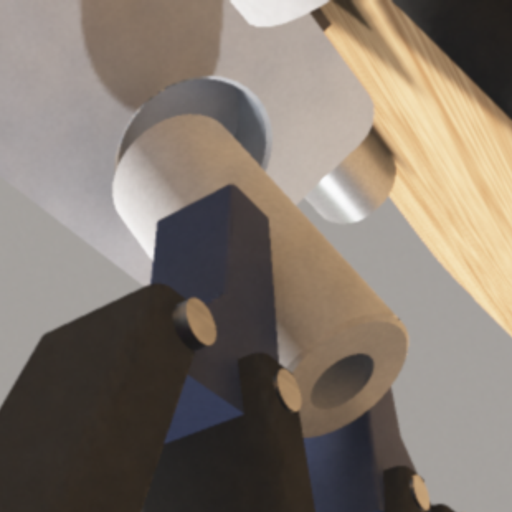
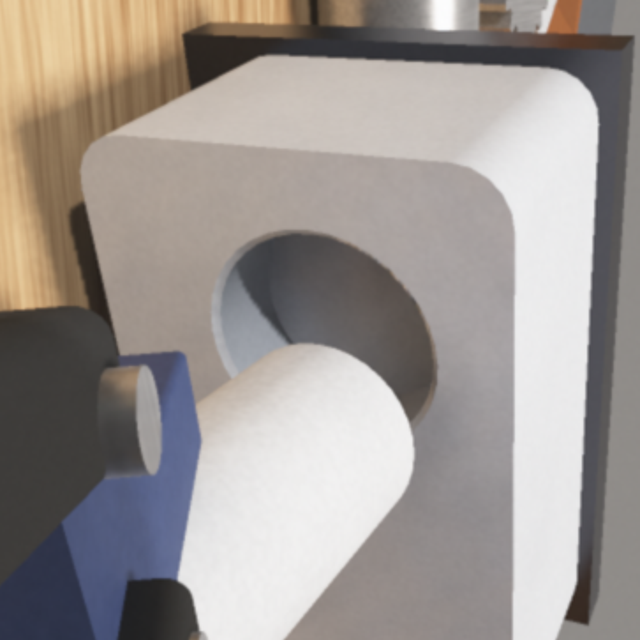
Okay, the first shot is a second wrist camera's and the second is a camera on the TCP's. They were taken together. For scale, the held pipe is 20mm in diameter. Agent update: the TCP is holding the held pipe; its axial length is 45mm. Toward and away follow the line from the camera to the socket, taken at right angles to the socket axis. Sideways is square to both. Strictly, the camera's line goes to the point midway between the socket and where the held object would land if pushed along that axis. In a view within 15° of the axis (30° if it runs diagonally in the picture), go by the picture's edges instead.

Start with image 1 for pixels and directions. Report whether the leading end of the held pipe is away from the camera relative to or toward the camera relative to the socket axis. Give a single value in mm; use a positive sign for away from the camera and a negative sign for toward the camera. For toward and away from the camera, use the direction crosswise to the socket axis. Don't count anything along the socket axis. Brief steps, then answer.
Image 1: tip at (175, 176), socket at (195, 158)
Image 2: tip at (322, 436), socket at (320, 347)
Let g be the gap along the axis, d the offset away from image 1's camera, and s the offset to the right in image 1
s ≈ -4.0 mm
In image 1 it looks 0.1 mm out along the axis: 0.58 g + 0.81 d + 0.02 s = 0.1
In image 2 it looks 6.5 mm out along the axis: 0.64 g - 0.63 d + 0.44 s = 6.5
Solving: g = 7.7 mm, d = -5.3 mm
Final answer: -5.3
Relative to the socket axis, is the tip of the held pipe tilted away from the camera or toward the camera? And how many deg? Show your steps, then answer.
If it were straight, the held pipe would be seen about 36° from end-on
It's seen about 43° from end-on
Its rear end leans 43 - 36 = 7° away from the camera, so its tip points toward the camera
Final answer: Toward, 7°
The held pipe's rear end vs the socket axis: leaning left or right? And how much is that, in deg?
Right, 1°
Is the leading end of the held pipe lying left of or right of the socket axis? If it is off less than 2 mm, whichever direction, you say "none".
Left
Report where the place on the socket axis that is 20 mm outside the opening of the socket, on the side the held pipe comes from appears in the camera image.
(248, 223)
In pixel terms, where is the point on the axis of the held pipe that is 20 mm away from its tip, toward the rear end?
(241, 256)
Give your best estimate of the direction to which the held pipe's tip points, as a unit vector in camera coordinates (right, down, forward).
[-0.48, -0.68, 0.56]
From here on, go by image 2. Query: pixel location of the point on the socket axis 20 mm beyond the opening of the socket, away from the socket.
(222, 451)
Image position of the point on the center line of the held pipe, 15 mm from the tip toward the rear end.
(246, 507)
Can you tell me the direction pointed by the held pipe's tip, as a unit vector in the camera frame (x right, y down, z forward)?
[0.39, -0.38, 0.84]
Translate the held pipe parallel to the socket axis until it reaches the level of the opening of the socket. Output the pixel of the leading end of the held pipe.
(353, 398)
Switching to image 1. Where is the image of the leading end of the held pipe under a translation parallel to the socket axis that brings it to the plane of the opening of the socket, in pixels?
(157, 152)
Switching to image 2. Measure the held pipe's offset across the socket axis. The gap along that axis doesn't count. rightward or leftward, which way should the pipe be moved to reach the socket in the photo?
leftward
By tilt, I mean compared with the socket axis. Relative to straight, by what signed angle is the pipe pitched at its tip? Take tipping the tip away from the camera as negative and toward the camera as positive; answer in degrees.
-6°
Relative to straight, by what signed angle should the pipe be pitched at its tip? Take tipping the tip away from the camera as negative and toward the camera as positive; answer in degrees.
+6°
